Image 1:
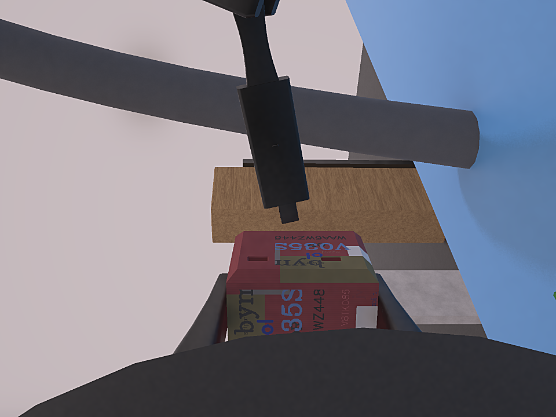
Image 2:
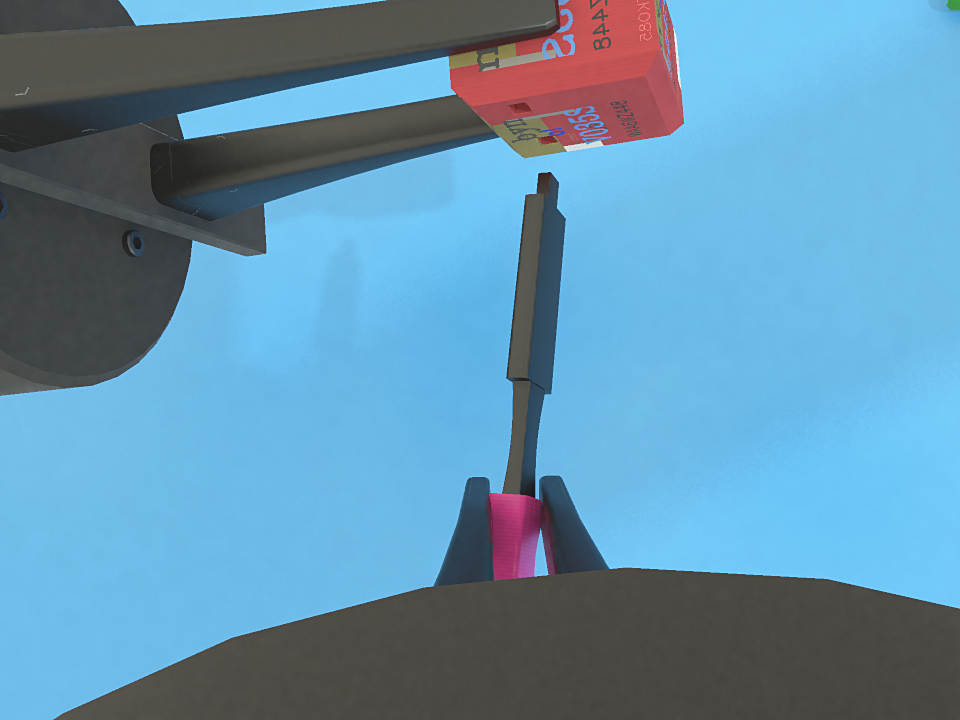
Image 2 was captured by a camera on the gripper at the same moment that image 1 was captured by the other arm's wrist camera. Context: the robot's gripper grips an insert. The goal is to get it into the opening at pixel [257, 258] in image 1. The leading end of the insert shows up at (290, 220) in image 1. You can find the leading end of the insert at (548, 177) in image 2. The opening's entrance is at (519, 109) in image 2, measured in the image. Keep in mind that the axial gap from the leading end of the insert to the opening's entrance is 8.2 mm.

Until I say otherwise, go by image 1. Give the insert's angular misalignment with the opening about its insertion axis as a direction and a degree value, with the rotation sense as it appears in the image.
anticlockwise 6 deg
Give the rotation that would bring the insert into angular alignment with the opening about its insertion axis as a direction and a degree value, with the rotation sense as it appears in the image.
clockwise 6 deg
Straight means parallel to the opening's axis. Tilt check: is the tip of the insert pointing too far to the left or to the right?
right
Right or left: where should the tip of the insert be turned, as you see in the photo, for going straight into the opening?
left
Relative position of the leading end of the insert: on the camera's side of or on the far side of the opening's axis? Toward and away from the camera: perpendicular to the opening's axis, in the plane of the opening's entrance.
far side
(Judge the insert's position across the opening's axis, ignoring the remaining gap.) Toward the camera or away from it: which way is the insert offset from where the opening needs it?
Away
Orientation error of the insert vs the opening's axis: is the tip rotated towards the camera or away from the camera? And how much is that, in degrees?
away, 7°
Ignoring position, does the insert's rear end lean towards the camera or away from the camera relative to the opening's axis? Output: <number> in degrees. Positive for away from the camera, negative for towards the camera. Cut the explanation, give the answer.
-7
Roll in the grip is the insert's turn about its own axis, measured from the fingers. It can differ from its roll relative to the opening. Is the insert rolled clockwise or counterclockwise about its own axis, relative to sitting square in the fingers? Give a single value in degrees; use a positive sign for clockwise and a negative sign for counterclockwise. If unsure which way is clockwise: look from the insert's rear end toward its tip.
-23
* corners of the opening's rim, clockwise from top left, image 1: (248, 256), (267, 256), (267, 260), (247, 260)
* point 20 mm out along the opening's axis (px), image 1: (256, 169)
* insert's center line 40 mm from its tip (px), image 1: (252, 31)
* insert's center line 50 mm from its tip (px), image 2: (515, 532)
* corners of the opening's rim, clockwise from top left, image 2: (507, 105), (524, 102), (532, 112), (515, 115)
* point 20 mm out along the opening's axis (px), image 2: (530, 253)
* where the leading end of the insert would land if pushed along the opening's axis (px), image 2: (544, 121)
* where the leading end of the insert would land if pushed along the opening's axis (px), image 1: (289, 255)
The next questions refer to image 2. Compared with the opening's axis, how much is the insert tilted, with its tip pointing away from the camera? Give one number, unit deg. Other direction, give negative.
9
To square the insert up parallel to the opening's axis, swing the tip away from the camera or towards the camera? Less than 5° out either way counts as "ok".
towards
